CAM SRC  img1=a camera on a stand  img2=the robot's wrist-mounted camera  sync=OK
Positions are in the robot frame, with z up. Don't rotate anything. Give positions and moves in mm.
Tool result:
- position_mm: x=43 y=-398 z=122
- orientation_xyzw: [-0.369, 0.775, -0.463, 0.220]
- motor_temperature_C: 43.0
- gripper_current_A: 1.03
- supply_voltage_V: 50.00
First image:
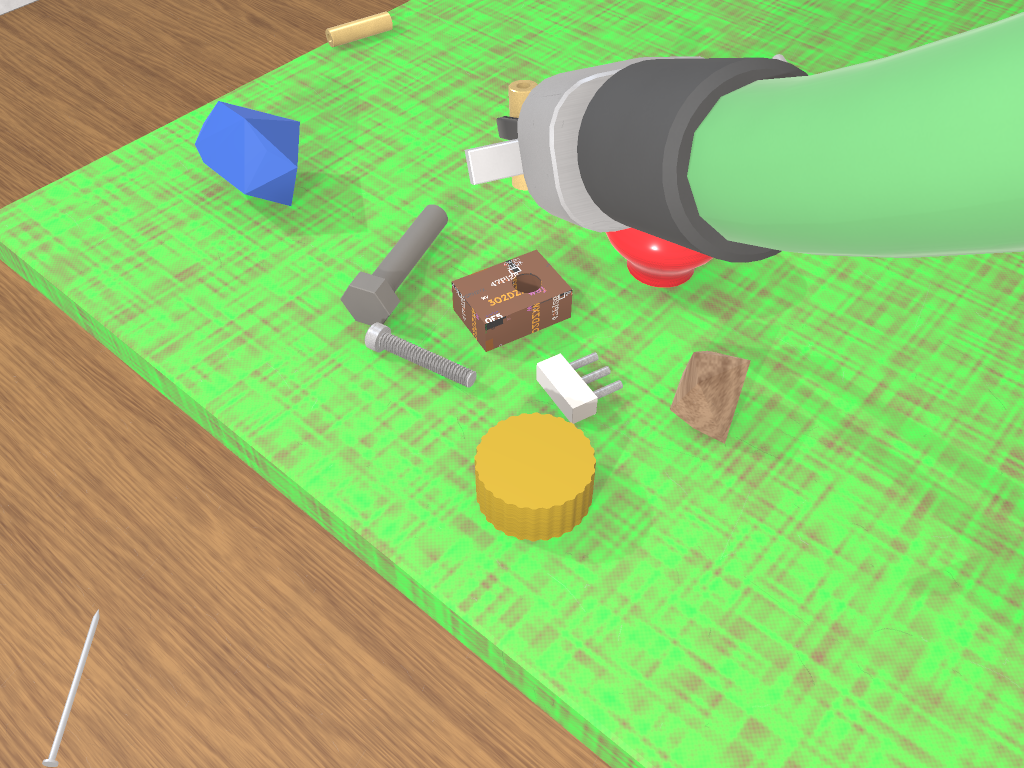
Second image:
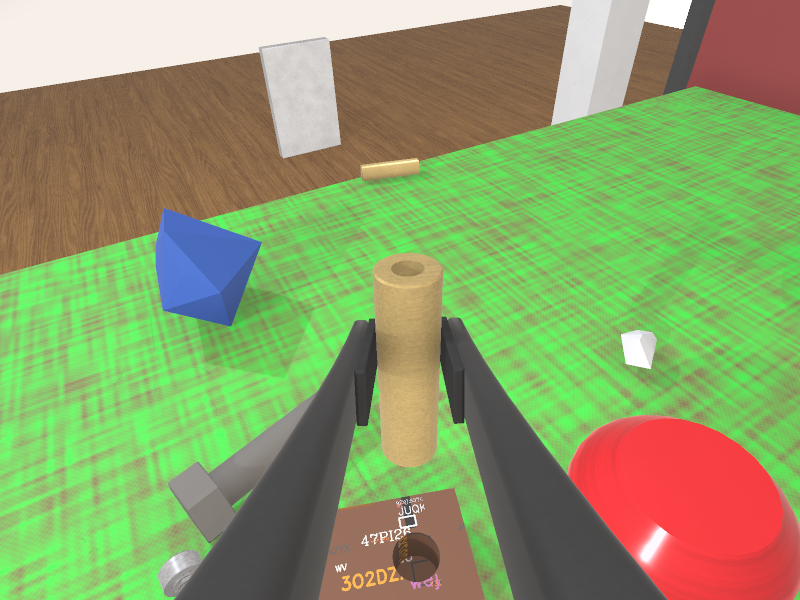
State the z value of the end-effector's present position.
122 mm

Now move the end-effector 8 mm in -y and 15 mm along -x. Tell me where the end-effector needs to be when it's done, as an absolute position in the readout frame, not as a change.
x=28 y=-406 z=122
